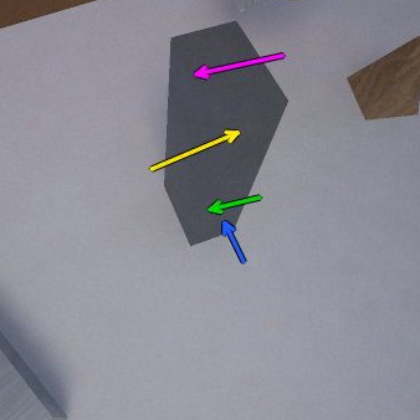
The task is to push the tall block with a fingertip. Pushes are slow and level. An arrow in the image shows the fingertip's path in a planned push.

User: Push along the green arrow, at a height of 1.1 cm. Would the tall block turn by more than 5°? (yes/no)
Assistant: yes
